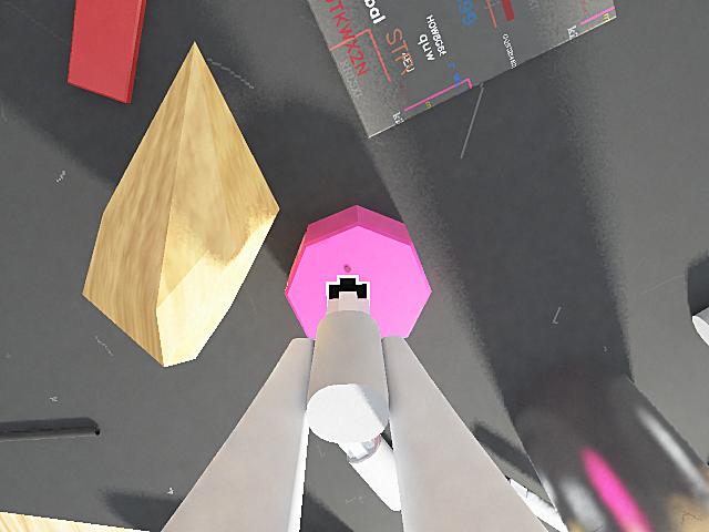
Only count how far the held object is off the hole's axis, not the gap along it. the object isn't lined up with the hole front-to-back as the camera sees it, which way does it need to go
back, away from the camera
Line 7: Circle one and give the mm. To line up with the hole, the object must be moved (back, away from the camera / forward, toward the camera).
Back, away from the camera, 1 mm
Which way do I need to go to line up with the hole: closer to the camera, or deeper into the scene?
Deeper into the scene.
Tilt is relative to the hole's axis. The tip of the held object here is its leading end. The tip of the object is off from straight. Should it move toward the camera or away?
toward
